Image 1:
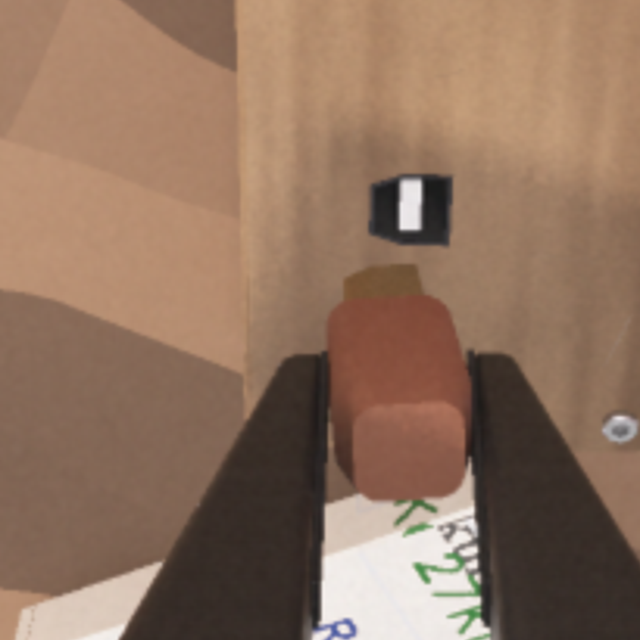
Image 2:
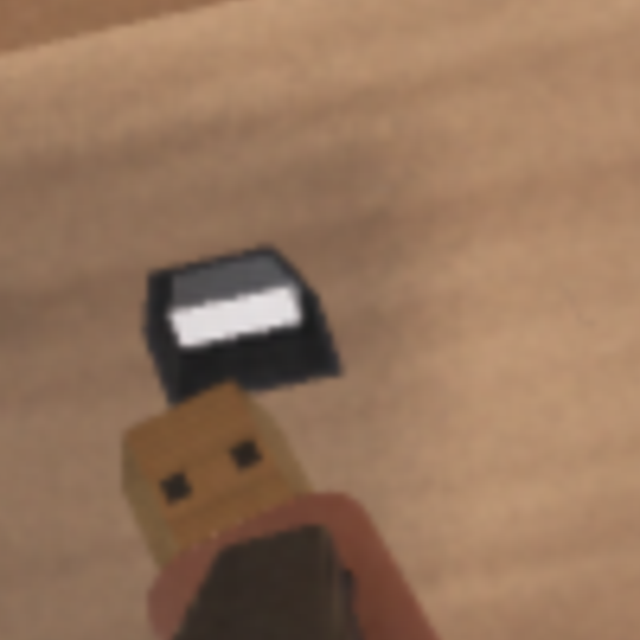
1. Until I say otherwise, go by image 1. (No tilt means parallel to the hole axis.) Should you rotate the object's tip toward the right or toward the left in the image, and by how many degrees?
Toward the right, 4°
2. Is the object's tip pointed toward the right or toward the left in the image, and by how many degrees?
Toward the left, 4°
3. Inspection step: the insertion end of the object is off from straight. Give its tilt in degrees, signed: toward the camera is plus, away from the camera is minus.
-19°
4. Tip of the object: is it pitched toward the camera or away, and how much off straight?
Away, 19°
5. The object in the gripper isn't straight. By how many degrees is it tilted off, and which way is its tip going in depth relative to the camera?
19°, tip away from the camera
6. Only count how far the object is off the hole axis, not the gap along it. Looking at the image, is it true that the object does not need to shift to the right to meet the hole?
No
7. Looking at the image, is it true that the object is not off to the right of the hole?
Yes
